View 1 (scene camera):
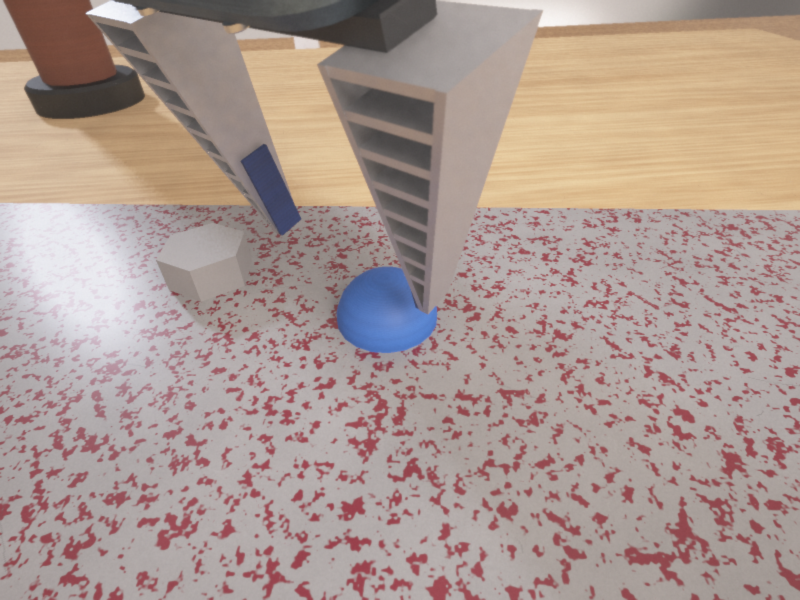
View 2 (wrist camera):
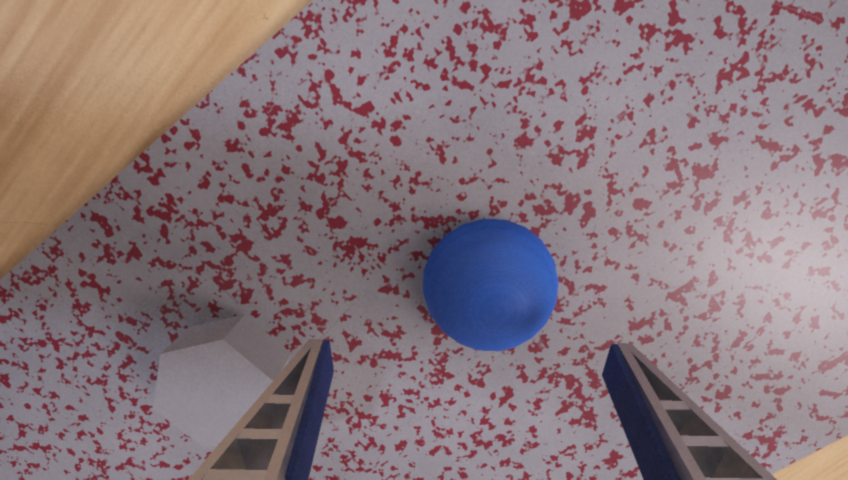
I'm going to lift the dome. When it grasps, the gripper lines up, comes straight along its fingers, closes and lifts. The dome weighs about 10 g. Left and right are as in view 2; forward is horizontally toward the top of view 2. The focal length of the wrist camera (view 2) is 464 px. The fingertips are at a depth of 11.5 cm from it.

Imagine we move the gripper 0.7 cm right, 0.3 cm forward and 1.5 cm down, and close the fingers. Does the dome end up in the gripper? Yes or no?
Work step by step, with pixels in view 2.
Open fingertips: [366, 317] and [611, 321]
Their height above the table: 1.4 cm
Way in: clear.
The fingers overlap it by 0.5 cm from their tips.
They meet a corner or a slope.
That's too steep for friction to hold.
Answer: No

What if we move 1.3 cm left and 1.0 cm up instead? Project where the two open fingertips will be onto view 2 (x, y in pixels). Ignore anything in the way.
[267, 375] and [563, 380]
